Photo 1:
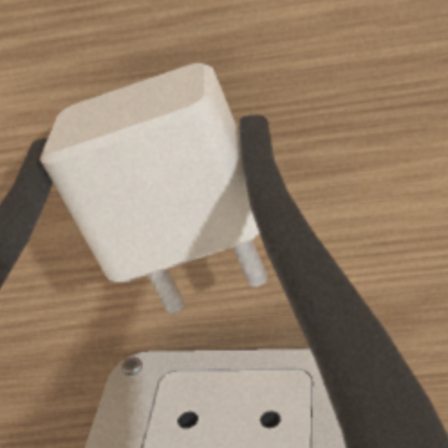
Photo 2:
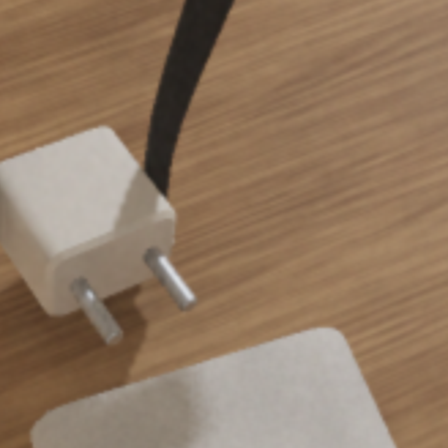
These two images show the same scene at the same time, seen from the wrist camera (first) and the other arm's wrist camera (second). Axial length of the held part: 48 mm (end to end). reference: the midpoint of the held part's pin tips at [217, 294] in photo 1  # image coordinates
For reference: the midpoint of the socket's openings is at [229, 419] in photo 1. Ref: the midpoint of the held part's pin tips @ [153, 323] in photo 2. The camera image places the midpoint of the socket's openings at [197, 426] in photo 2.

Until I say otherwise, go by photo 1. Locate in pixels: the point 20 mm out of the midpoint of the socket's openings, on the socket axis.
[218, 356]
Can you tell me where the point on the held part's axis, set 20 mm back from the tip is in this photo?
[183, 222]
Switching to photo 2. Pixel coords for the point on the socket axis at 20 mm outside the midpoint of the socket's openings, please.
[166, 344]
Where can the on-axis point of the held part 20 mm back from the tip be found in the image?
[107, 259]
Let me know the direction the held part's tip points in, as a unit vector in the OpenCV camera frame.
[0.53, 0.76, -0.38]
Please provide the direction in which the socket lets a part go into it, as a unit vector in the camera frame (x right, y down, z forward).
[0.32, 0.85, -0.42]
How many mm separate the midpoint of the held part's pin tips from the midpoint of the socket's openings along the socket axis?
30.5 mm
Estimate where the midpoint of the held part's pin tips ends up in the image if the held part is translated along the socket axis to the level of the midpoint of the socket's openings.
[198, 443]
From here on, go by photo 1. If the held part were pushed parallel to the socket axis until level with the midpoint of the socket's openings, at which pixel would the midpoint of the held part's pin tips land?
[233, 392]
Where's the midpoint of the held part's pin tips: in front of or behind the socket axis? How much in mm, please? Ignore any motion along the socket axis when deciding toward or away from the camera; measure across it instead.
7.6 mm behind
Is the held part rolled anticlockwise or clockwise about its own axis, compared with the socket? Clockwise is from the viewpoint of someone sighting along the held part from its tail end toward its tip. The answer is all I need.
Anticlockwise
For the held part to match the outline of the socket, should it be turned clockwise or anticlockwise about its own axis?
Clockwise
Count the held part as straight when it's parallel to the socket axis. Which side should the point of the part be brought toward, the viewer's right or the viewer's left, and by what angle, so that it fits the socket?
The viewer's left, 13°
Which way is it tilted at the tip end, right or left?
right
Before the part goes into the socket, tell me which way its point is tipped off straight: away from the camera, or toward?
Toward
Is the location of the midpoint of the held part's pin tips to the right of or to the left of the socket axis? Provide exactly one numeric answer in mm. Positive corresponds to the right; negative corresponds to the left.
2.0
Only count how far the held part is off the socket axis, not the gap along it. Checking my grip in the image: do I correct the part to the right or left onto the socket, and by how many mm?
Left, 2.0 mm
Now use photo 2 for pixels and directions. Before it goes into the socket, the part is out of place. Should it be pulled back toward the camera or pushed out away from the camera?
Pulled back
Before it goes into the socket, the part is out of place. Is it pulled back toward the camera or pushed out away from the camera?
Pushed out
